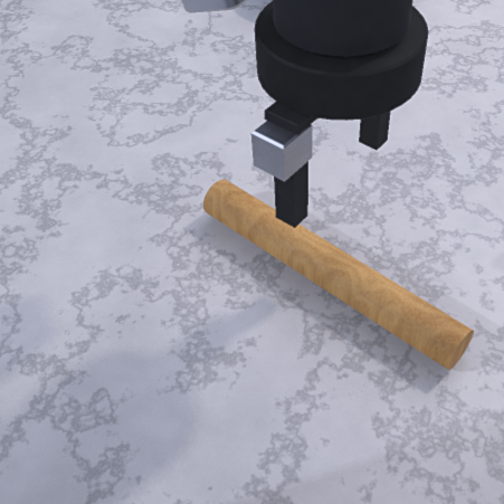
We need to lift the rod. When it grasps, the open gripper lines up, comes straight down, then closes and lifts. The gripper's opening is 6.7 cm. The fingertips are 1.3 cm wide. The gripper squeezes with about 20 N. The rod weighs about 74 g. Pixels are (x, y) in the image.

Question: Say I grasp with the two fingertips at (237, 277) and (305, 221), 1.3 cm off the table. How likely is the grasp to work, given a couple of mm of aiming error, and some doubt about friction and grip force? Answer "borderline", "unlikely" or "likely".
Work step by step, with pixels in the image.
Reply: Way in: clear.
The fingers overlap it by 1.5 cm from their tips.
Width at the pads: 2.8 cm
Once gripped, the pads press on it about 5° from head-on.
Weight: about 74 g
Center of mass: (327, 266), 3.8 cm horizontally from the middle of where it's gripped
The pads can hold that.
Answer: likely
